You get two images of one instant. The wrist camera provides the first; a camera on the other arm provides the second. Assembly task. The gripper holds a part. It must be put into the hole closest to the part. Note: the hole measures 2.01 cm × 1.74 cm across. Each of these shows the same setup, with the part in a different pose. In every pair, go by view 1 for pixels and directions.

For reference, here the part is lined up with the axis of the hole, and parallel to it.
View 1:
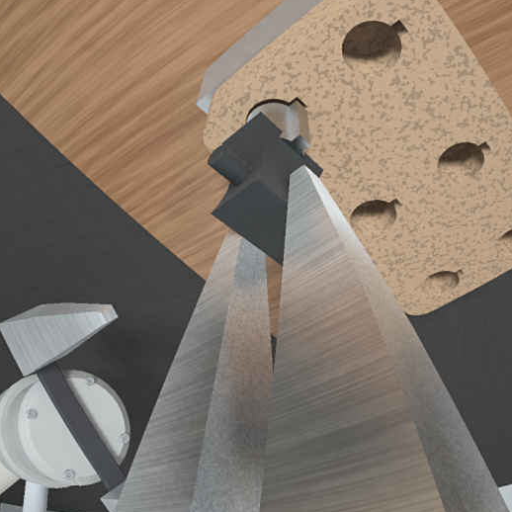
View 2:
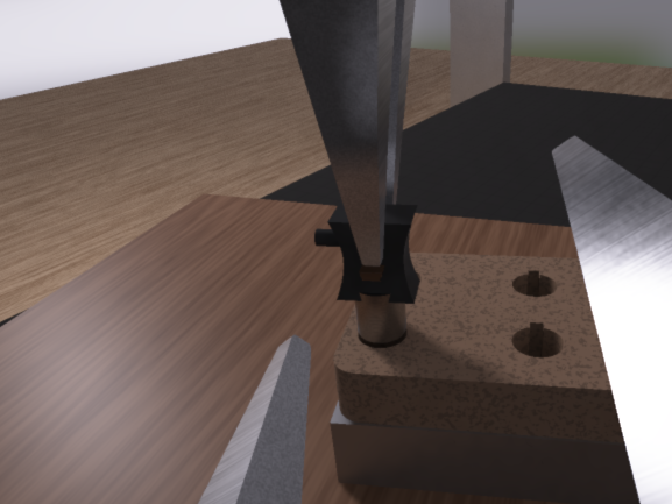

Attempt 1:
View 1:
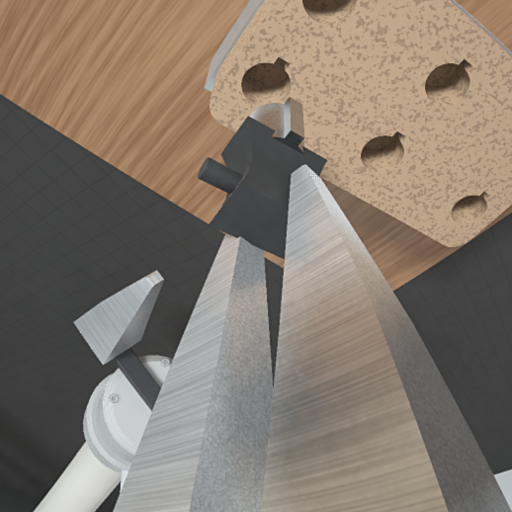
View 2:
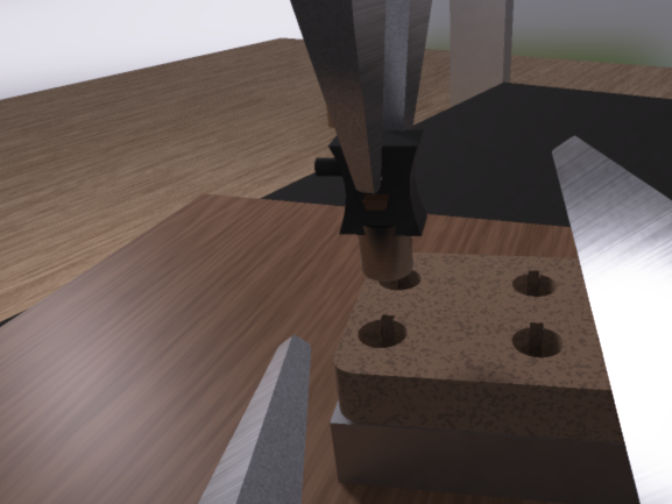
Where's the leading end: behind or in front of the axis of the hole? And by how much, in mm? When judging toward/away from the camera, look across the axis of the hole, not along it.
0.9 mm behind

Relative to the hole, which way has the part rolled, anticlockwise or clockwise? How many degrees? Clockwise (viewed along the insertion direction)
0 degrees

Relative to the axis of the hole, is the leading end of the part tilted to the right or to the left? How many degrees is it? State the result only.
1 degree right

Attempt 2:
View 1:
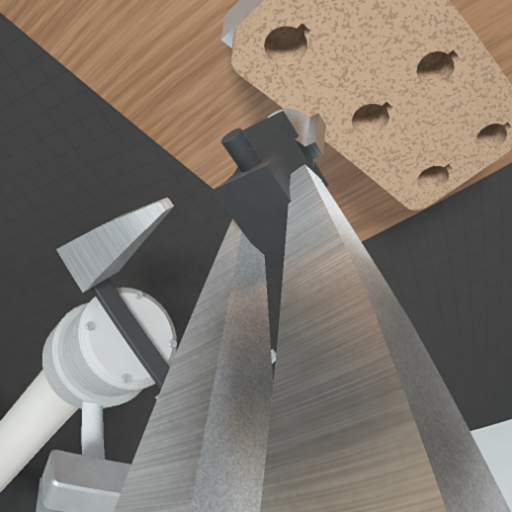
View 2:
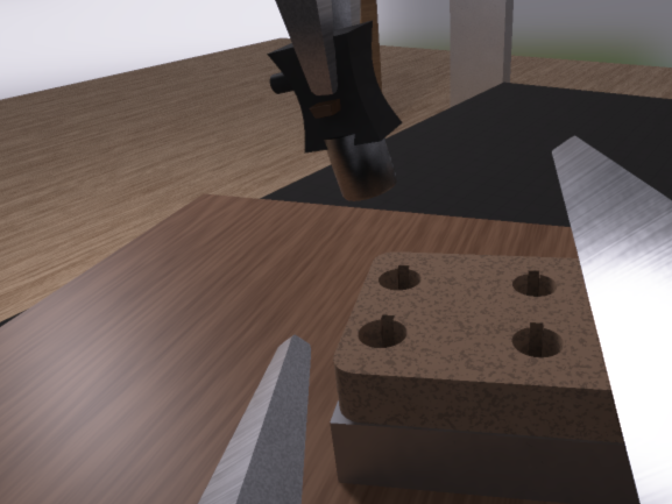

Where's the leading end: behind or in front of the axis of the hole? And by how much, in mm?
2.4 mm behind

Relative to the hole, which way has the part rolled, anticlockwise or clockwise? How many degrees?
15 degrees clockwise

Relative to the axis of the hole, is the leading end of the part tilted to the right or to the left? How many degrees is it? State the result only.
9 degrees right

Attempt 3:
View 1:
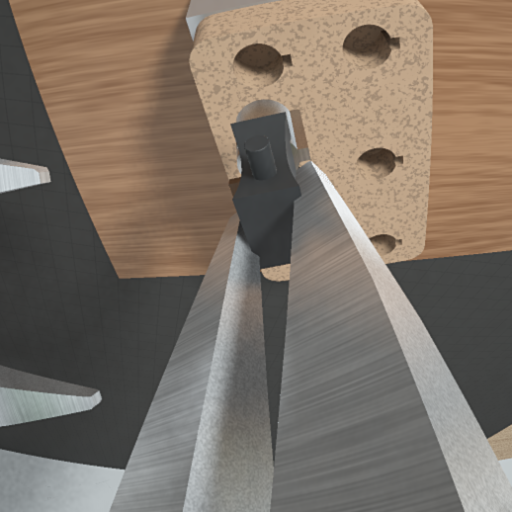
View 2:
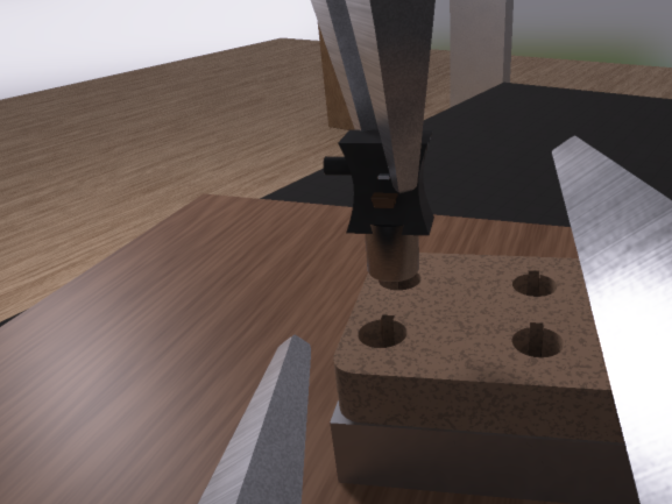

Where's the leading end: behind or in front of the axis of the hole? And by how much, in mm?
5.2 mm behind

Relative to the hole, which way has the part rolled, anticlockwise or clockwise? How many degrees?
0 degrees

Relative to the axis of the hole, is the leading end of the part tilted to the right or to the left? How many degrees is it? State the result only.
2 degrees left

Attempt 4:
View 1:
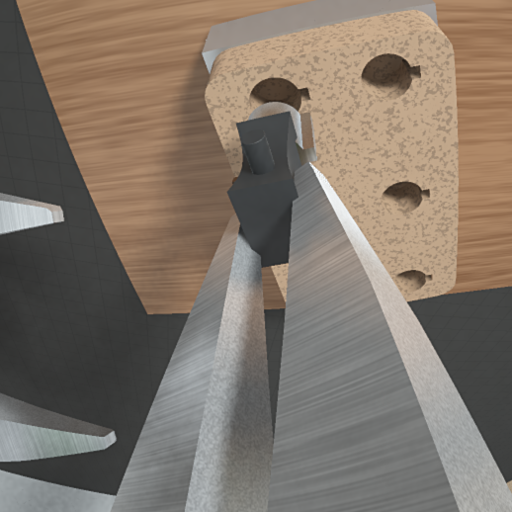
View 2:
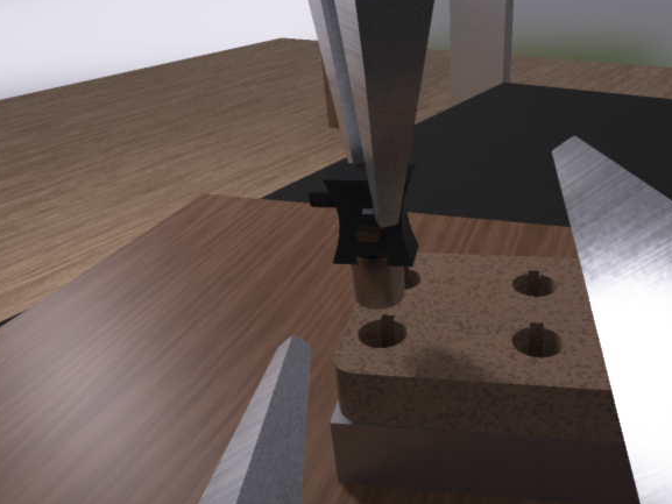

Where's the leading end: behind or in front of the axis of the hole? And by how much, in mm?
0.0 mm

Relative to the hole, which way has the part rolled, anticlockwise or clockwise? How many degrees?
0 degrees

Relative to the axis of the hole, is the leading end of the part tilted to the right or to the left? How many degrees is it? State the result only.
0 degrees
